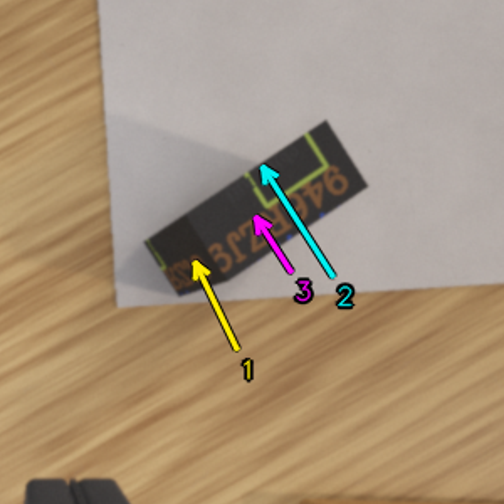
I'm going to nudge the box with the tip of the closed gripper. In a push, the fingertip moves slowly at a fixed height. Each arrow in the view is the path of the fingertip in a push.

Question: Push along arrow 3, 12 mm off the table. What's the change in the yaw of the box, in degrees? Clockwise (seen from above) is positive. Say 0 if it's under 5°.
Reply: -12
